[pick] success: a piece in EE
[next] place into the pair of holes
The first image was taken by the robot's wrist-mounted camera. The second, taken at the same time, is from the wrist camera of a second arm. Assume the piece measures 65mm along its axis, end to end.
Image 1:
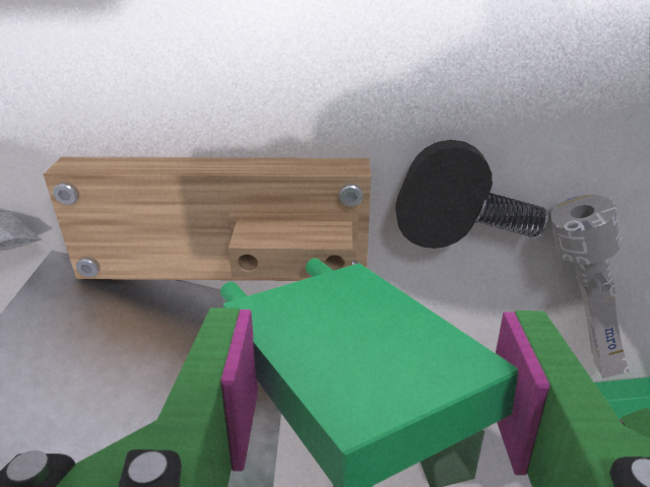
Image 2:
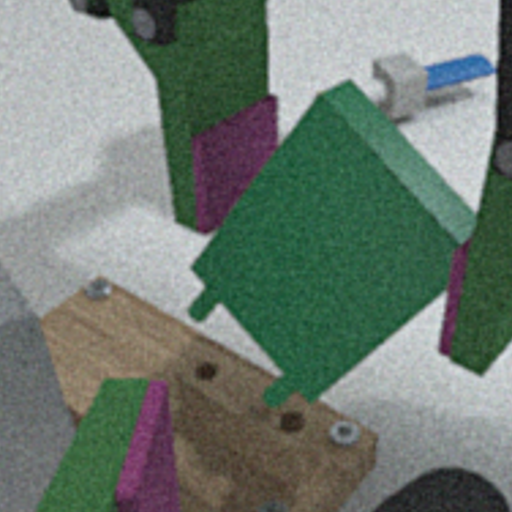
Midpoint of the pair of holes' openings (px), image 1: [291, 263]
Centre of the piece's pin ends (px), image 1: [272, 277]
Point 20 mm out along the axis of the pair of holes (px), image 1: [284, 311]
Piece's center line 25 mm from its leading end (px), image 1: [319, 320]
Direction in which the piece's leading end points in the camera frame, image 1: [-0.49, -0.33, 0.81]
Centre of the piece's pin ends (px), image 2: [233, 356]
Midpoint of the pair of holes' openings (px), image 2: [247, 395]
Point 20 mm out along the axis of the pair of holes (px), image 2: [240, 329]
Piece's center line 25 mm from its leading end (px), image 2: [289, 296]
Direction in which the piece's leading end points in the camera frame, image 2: [-0.49, 0.51, 0.71]
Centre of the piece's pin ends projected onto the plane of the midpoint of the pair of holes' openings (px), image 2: [236, 382]
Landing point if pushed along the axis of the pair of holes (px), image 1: [275, 259]
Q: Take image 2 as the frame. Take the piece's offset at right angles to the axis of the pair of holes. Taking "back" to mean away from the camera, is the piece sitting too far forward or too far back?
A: too far back
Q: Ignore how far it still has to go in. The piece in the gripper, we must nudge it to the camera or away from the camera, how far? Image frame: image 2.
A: To the camera, 4.0 mm.
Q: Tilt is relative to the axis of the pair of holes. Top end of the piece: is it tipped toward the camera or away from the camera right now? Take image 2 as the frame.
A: toward
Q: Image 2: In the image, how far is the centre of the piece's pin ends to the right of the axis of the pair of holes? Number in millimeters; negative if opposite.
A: -1.9
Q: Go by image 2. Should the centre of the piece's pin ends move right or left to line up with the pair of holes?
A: Right
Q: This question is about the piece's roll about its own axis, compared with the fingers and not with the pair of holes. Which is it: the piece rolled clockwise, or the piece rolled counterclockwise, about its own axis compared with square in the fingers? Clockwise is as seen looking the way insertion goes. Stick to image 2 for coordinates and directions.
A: Counterclockwise
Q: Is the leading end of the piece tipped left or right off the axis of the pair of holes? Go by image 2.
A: Left
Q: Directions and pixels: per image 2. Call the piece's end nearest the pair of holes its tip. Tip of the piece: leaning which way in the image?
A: Left
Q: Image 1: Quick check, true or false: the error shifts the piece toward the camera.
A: True
